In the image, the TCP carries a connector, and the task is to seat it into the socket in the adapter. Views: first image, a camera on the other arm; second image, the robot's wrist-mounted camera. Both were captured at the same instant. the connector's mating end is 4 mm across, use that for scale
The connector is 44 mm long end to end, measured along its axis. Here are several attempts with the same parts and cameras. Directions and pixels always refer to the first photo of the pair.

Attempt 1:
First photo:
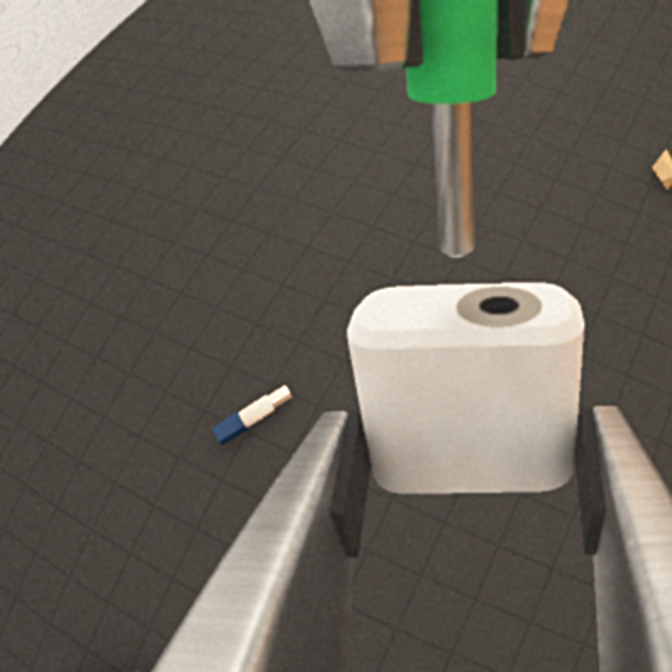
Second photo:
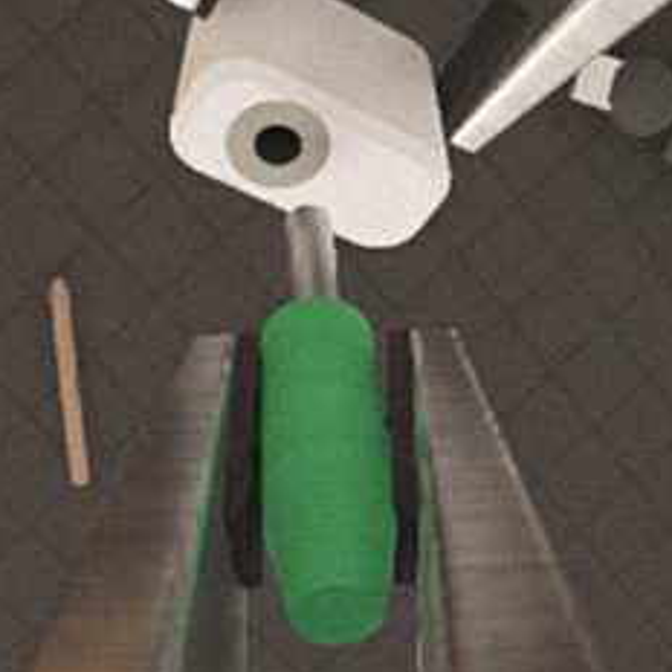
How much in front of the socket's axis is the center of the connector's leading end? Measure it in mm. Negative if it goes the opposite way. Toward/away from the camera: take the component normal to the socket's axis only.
-2

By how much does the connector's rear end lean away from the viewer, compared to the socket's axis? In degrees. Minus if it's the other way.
-6

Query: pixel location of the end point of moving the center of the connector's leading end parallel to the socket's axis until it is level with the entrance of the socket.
[459, 297]

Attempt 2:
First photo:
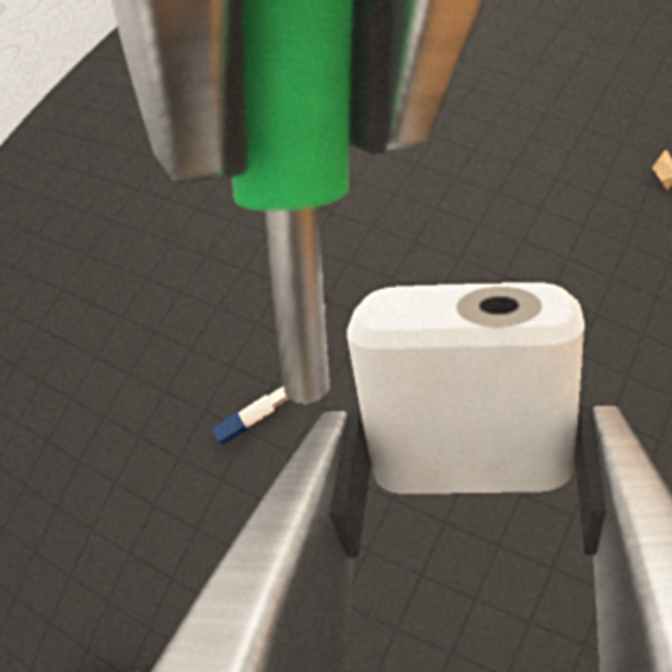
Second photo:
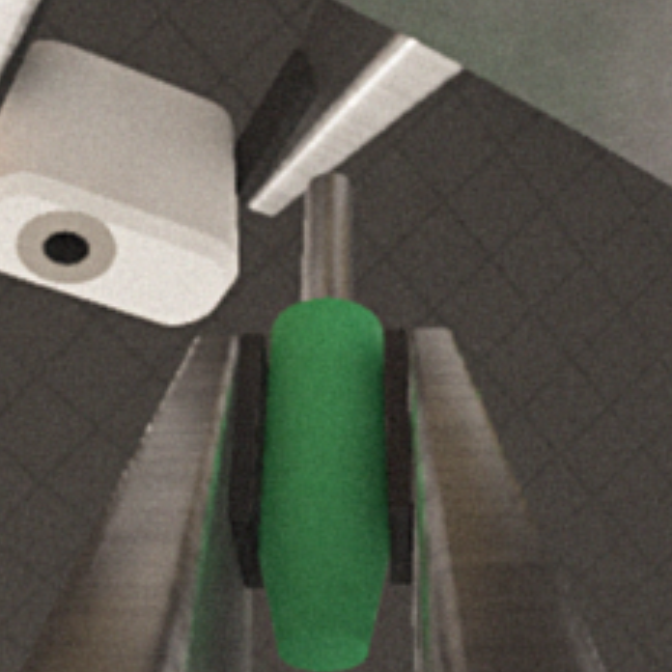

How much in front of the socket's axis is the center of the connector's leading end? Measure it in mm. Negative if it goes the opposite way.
16

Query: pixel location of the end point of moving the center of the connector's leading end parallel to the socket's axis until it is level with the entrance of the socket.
[312, 416]

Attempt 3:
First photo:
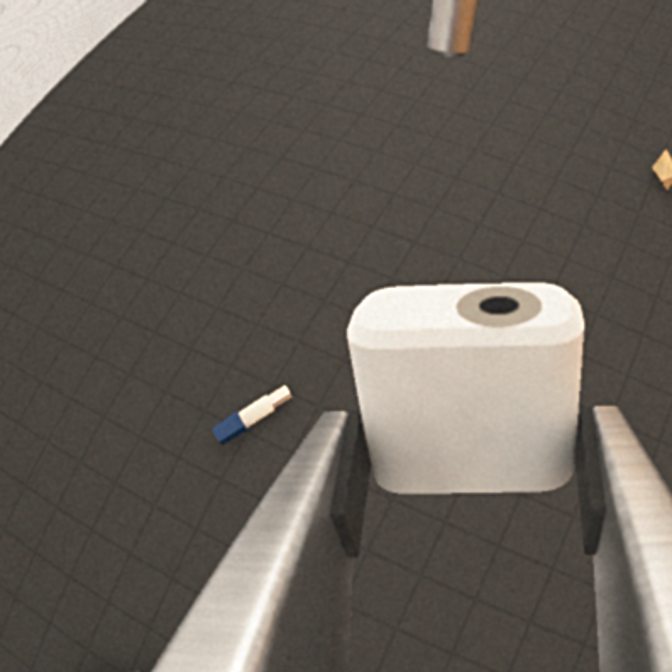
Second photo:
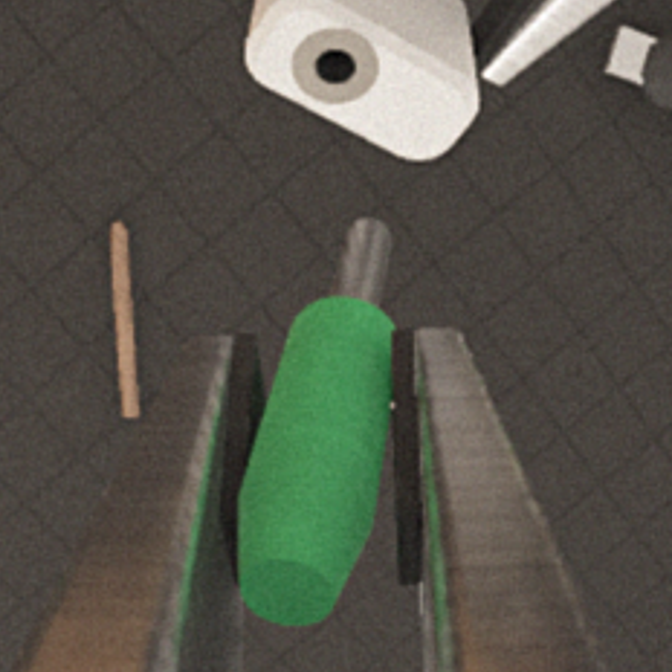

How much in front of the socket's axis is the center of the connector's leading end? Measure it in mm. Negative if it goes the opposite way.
1

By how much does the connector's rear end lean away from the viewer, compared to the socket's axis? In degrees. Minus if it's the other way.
-7

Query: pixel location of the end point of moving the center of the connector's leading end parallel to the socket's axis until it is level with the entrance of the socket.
[460, 309]

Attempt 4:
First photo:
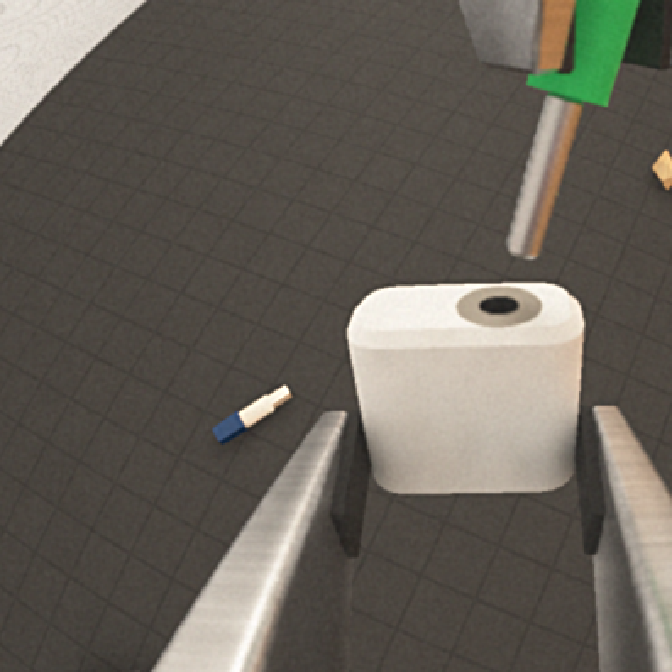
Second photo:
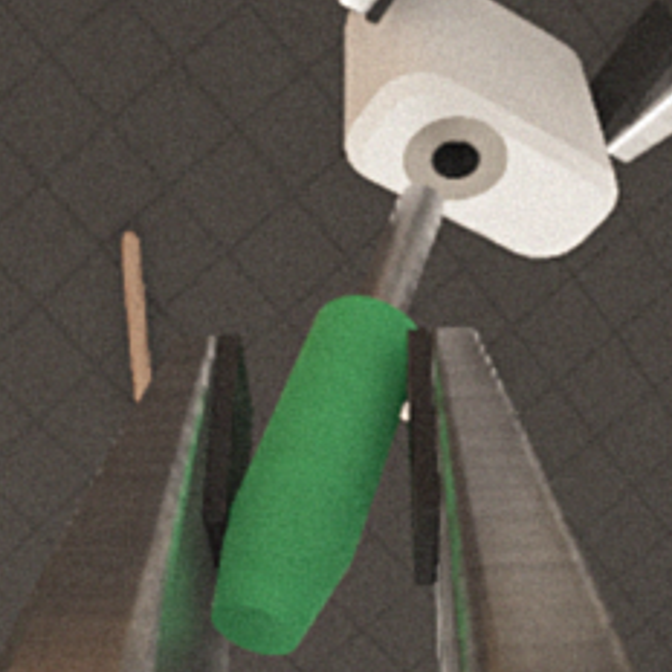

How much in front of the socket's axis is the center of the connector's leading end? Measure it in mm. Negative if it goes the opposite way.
-2

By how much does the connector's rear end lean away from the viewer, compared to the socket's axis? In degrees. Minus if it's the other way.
7

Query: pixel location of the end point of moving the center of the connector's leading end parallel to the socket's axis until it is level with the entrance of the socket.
[521, 297]

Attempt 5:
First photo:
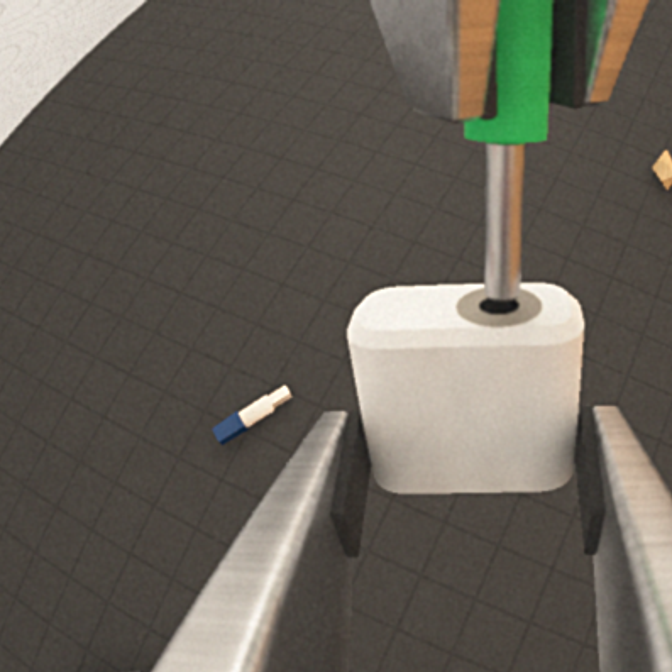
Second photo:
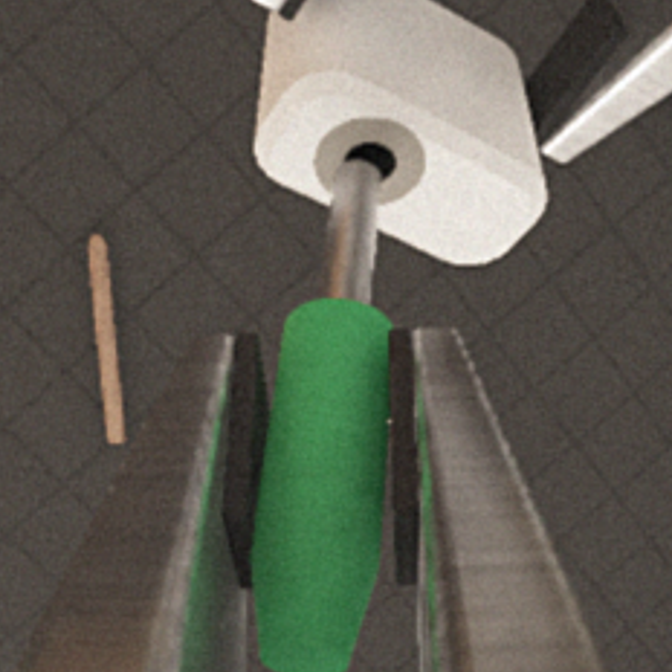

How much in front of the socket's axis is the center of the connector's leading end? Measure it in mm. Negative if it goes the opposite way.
-1

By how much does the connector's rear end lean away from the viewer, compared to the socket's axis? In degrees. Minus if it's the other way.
6

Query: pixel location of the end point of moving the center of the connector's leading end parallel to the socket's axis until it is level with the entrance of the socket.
[502, 300]
